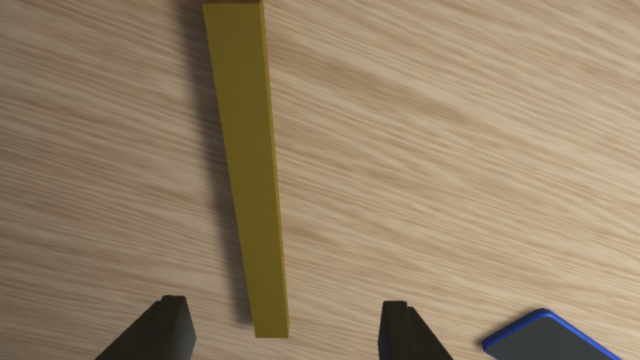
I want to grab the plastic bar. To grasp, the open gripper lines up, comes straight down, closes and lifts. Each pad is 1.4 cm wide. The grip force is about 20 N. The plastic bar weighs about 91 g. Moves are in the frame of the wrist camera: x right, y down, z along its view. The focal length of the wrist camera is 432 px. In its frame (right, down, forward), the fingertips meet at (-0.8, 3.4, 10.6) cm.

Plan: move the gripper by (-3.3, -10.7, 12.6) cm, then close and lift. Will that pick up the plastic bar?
Yes.
